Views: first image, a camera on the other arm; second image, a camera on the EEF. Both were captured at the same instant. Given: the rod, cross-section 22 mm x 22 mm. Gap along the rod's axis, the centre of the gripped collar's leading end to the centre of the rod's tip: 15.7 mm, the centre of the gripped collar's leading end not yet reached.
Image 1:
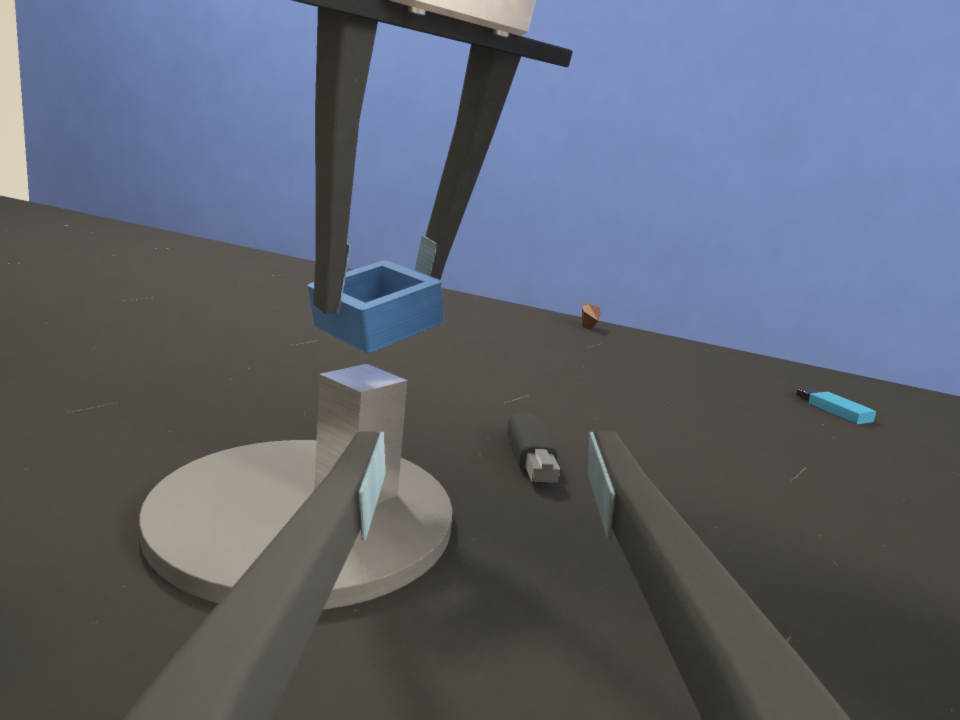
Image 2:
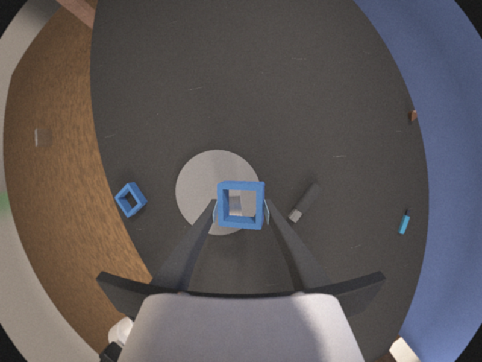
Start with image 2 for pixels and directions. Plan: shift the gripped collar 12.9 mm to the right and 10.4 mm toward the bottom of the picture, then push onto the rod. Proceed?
Not yet. That move goes the wrong way. Swing the gripped collar's rear end 13 degrees to the right, pivoting on its leading end. Turn it 7 degrees anticlockwise, as seen from its rear end. Shift the gripped collar 12.9 mm to the left and 10.4 mm toward the bottom of the picture. Then guide it straight on.
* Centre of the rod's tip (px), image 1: (363, 377)
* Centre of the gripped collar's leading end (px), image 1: (379, 324)
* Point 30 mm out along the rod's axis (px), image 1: (369, 295)
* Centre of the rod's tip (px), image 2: (229, 208)
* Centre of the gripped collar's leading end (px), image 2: (243, 201)
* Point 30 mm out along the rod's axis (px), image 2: (227, 218)
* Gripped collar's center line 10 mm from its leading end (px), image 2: (240, 204)
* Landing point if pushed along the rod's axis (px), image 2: (243, 197)
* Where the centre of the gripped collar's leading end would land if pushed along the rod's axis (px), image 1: (376, 364)
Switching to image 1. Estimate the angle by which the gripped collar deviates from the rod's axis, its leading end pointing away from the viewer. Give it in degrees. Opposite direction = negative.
9
